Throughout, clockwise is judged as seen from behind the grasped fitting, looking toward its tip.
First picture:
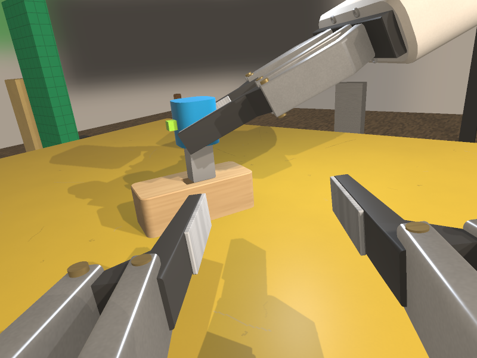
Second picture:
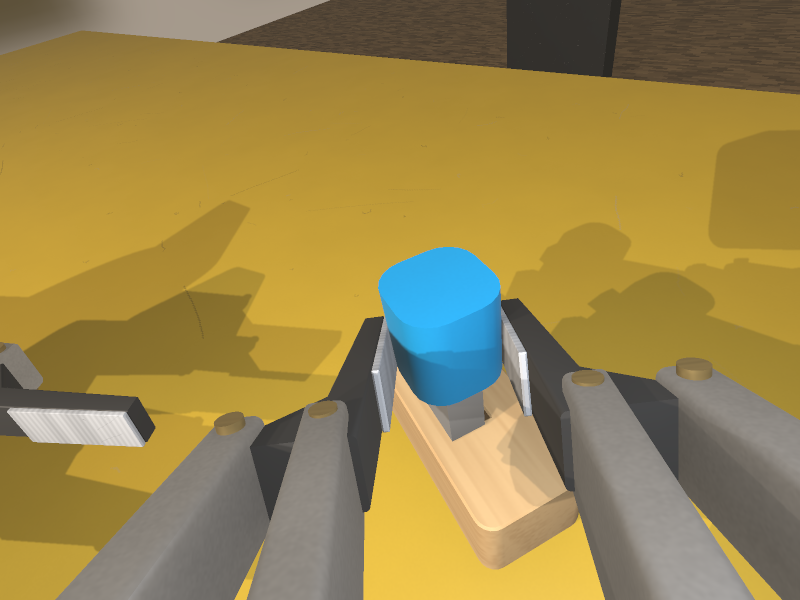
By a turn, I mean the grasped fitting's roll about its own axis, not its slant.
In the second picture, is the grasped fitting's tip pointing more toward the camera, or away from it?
Away
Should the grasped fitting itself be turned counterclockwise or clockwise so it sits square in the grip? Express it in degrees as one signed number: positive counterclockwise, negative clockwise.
-23.7
